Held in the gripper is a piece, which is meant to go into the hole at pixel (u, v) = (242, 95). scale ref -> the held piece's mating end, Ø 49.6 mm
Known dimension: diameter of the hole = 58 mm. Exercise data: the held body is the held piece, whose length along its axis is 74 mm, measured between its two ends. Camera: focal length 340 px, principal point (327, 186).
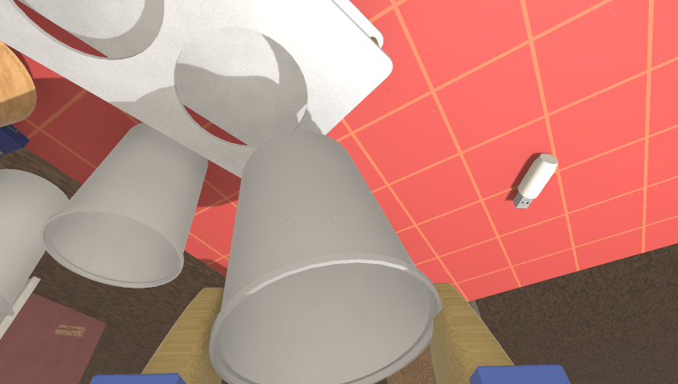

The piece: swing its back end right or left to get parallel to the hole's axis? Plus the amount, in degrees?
7 degrees left
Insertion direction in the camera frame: [-0.02, -0.68, 0.73]
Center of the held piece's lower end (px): (300, 183)
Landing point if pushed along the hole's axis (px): (302, 143)
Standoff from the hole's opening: 29 mm
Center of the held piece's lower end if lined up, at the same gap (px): (229, 132)
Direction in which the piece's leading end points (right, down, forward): [-0.17, -0.56, 0.81]

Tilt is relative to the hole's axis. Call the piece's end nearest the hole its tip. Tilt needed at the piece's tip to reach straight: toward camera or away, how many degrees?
Toward, 10°

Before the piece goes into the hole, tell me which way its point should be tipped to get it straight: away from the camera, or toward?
Toward
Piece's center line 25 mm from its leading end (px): (307, 220)

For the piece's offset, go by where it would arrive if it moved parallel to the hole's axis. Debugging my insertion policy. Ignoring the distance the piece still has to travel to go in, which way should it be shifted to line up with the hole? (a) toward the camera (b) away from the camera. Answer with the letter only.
a

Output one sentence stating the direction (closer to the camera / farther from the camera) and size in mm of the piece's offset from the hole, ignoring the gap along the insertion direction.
The piece is 19 mm farther from the camera.

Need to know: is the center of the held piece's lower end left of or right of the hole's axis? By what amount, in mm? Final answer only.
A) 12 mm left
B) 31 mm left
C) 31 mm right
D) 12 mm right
C
